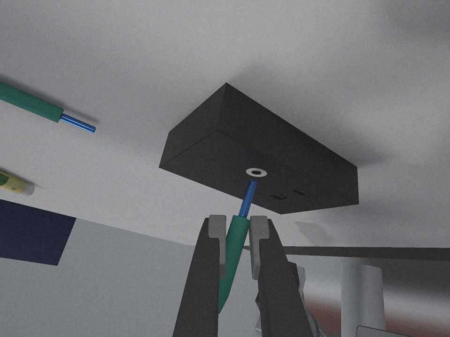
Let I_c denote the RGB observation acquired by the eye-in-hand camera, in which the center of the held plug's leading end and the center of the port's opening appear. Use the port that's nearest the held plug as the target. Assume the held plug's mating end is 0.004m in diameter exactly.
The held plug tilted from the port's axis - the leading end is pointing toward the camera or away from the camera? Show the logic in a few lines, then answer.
If it were straight, the held plug would be seen about 68° from end-on
It's seen about 75° from end-on
Its rear end leans 75 - 68 = 7° away from the camera, so its leading end points toward the camera
Answer: toward
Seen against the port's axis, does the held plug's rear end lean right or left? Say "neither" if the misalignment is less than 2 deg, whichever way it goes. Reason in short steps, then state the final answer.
Leading end at (253, 180)
30 mm back along its center line: (233, 244)
If it were straight, that would be at (245, 247)
The difference has a component of 11.7 px left
At about 2.36 px/mm, that's 11.7 / 2.36 = 5.0 mm
Its rear end leans asin(5.0 / 30) = 10° that way, so its leading end points right
Answer: left
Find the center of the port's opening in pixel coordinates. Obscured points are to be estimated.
(256, 172)
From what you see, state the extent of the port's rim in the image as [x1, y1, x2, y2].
[251, 170, 261, 174]
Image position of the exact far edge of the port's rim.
(256, 174)
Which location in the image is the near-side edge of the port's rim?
(256, 170)
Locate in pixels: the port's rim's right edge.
(261, 173)
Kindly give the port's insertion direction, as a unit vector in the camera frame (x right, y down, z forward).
[0.16, -0.90, 0.40]
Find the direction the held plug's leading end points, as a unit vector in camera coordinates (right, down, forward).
[0.31, -0.91, 0.27]
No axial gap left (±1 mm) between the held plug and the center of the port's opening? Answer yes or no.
no
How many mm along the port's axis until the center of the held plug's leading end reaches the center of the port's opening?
4.5 mm
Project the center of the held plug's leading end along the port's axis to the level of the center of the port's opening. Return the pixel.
(254, 172)
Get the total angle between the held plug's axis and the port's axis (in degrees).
11 deg
